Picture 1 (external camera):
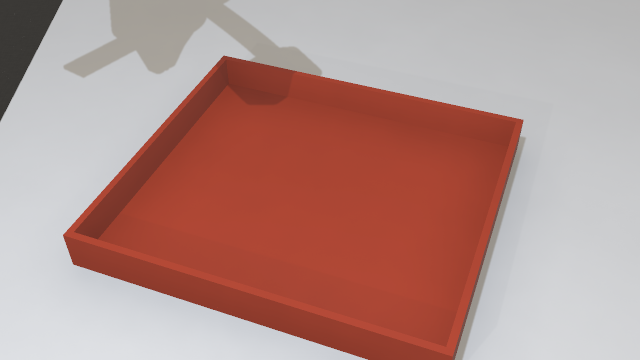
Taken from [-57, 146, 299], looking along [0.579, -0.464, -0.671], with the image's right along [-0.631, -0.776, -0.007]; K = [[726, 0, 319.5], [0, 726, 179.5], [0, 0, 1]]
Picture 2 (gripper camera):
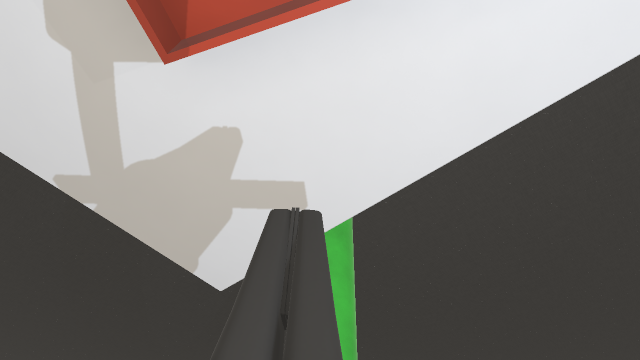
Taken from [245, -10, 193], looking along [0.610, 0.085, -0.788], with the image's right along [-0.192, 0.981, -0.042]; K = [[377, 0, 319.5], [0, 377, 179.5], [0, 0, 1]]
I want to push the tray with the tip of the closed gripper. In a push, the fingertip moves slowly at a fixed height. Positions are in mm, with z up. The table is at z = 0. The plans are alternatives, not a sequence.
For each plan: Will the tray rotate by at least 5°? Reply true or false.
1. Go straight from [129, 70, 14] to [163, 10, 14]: false
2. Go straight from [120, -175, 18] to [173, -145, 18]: true
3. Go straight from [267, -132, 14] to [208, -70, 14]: false
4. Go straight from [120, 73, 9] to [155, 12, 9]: false
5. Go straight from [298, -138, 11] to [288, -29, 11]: true
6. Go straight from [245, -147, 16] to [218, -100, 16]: false
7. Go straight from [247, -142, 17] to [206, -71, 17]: false
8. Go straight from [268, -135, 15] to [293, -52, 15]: true
